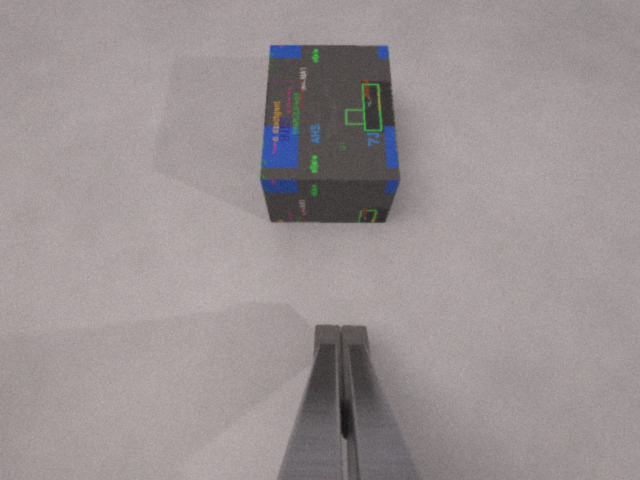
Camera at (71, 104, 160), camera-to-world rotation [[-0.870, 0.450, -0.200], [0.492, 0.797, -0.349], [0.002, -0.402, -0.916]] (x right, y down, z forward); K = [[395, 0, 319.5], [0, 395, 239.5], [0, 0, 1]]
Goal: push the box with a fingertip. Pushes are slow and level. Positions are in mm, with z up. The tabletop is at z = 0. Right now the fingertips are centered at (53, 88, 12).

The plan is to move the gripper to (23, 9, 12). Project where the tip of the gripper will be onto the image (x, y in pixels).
(306, 154)

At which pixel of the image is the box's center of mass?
(328, 135)

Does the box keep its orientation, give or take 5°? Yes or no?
No

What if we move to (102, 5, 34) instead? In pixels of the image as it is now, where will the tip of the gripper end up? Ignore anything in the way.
(111, 200)

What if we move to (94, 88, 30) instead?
(225, 403)

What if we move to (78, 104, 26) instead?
(297, 424)

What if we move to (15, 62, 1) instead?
(383, 251)
